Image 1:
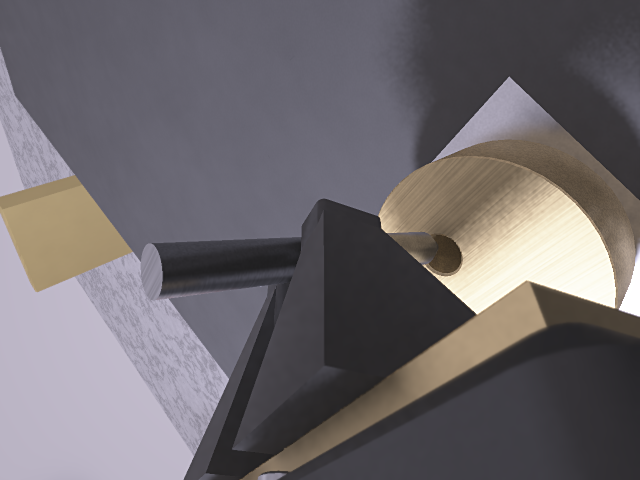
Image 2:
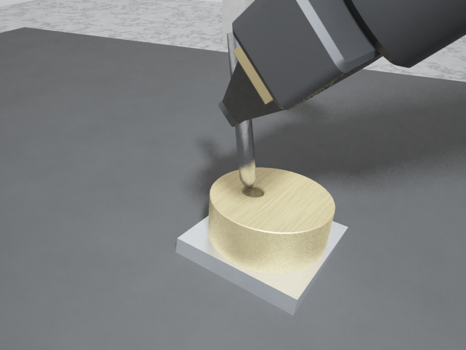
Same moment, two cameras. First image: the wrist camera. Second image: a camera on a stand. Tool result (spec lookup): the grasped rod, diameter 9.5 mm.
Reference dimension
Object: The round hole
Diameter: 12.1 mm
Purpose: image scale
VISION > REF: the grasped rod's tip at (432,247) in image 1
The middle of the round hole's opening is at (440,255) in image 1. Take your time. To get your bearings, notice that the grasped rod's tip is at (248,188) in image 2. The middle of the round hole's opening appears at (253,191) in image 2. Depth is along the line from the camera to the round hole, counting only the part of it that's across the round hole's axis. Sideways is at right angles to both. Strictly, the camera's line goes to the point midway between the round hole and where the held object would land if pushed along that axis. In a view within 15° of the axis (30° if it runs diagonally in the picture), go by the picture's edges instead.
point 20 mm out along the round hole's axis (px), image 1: (405,281)
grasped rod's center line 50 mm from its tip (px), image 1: (302,258)
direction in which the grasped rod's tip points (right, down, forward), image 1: [0.74, -0.04, 0.67]
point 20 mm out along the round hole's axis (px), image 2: (256,158)
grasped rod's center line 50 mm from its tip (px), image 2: (241,97)
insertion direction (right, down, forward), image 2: [-0.07, 0.88, 0.47]
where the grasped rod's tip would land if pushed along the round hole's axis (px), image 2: (248,189)
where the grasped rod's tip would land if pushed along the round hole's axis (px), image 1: (434,246)
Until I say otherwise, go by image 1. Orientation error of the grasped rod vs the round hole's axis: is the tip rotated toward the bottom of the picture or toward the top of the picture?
down
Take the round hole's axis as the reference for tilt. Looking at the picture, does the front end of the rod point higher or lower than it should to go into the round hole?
lower
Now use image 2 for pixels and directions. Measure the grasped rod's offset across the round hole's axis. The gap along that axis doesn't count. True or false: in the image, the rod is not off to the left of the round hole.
False
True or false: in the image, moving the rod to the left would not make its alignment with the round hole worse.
False
